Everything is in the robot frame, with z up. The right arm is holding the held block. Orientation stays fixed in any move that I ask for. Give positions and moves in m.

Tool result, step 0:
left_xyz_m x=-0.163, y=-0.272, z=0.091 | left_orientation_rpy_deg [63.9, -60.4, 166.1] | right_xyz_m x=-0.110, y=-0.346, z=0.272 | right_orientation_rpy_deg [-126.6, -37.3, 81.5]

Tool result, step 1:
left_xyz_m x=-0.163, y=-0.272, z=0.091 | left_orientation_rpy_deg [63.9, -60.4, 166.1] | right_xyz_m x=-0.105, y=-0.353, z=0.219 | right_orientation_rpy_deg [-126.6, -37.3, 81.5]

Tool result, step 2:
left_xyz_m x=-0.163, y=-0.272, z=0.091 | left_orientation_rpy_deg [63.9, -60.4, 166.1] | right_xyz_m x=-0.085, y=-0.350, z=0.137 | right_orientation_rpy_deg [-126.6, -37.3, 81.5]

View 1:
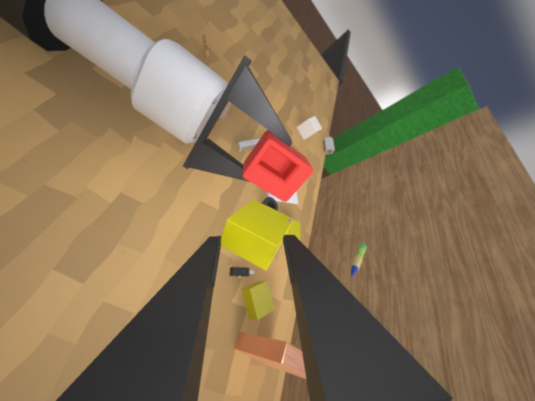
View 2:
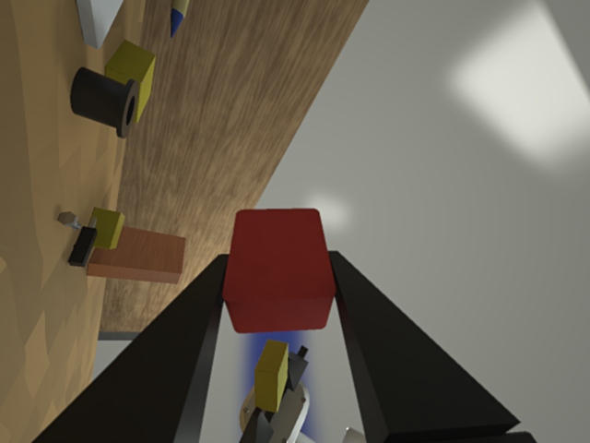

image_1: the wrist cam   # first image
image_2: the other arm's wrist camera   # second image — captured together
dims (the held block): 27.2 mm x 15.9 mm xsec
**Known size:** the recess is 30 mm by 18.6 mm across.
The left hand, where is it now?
x=-0.163, y=-0.272, z=0.091
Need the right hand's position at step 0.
x=-0.110, y=-0.346, z=0.272
